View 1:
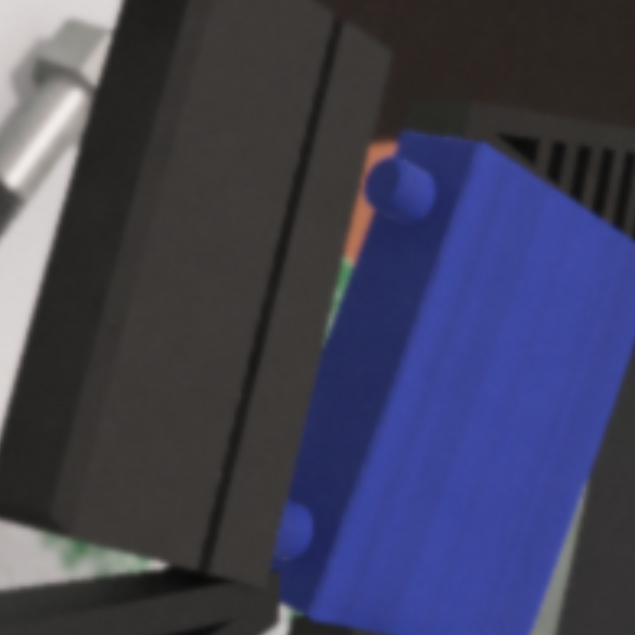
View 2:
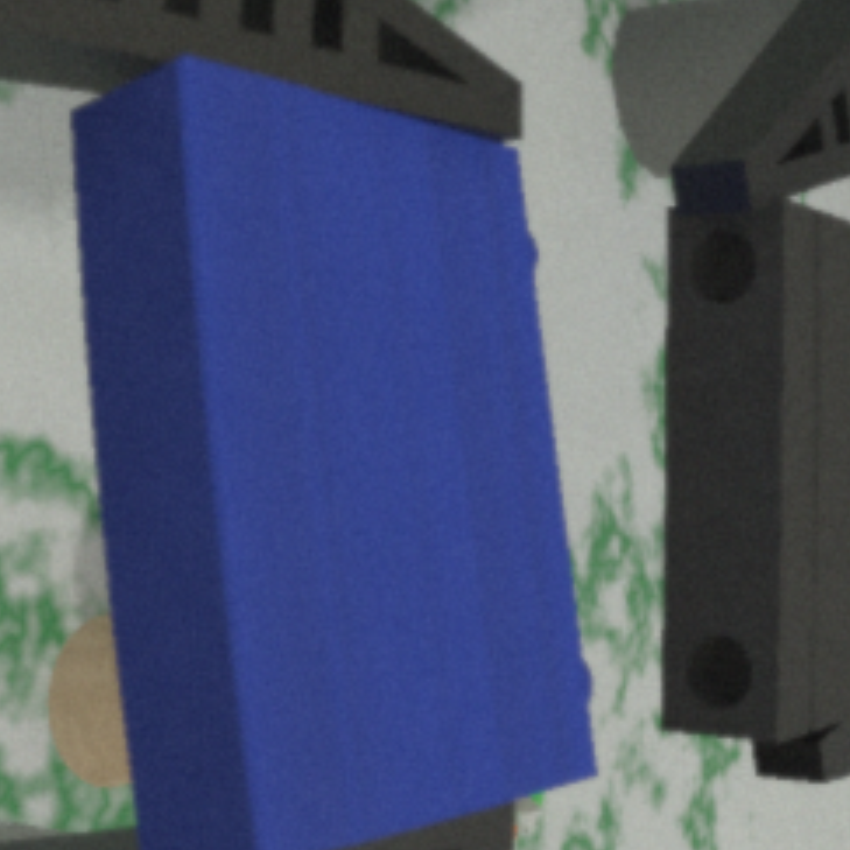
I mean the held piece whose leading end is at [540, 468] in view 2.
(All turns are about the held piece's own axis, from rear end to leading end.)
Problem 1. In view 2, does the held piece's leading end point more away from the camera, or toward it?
Away
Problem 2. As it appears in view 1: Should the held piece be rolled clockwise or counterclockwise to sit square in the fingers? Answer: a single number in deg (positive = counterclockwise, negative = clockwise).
9.5
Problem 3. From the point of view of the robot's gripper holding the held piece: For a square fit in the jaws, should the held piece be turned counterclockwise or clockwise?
Clockwise
